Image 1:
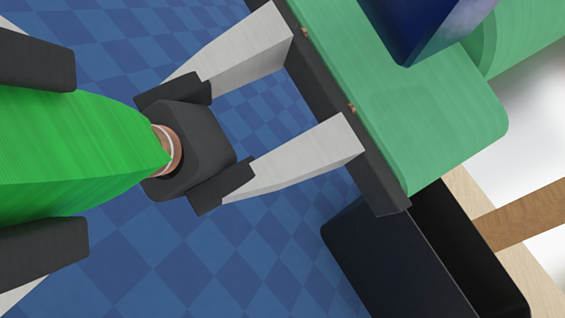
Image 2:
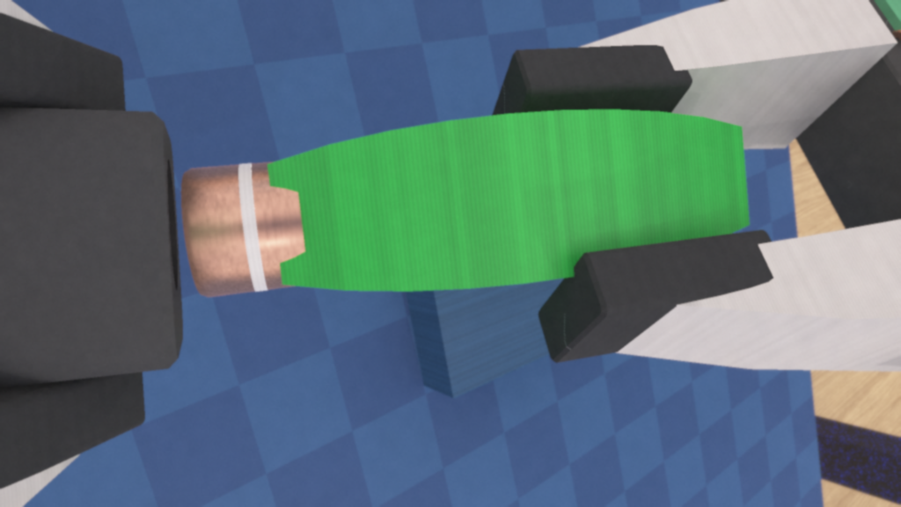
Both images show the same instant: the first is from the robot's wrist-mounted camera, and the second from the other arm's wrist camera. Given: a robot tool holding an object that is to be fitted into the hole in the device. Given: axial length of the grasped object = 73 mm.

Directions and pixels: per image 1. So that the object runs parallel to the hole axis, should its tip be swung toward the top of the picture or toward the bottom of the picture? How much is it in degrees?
0 degrees
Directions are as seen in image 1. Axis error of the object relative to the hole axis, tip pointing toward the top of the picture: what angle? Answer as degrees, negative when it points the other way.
0
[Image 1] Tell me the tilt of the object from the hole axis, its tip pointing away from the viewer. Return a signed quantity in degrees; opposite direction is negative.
+8
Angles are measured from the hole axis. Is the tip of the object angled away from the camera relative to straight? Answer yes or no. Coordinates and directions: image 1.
yes
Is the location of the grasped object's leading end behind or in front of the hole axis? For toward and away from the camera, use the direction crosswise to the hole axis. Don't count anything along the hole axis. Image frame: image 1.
in front
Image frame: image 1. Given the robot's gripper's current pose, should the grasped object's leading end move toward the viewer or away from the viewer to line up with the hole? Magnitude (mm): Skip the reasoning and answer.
away, 0.7 mm
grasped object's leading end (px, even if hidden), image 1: (159, 150)
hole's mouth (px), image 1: (162, 155)
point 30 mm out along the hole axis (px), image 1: (87, 161)
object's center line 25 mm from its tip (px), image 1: (109, 152)
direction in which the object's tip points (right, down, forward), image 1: [0.18, -0.05, 0.98]
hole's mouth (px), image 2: (172, 225)
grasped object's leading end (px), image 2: (194, 233)
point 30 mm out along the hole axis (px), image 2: (408, 217)
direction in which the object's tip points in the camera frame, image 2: [-0.96, 0.12, -0.24]
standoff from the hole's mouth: 2.4 mm
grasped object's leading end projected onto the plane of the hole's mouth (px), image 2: (172, 234)
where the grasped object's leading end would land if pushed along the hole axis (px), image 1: (163, 149)
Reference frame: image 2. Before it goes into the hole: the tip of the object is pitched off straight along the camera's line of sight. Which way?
Away from the lens
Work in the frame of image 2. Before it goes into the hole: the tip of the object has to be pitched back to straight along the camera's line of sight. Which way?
Toward the lens
